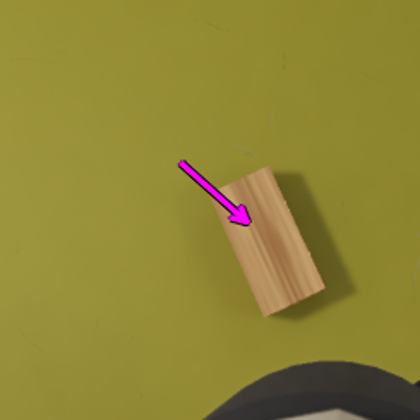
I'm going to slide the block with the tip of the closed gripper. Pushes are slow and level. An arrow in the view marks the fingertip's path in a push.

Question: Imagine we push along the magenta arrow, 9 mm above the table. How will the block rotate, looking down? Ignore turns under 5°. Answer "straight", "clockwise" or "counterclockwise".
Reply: straight
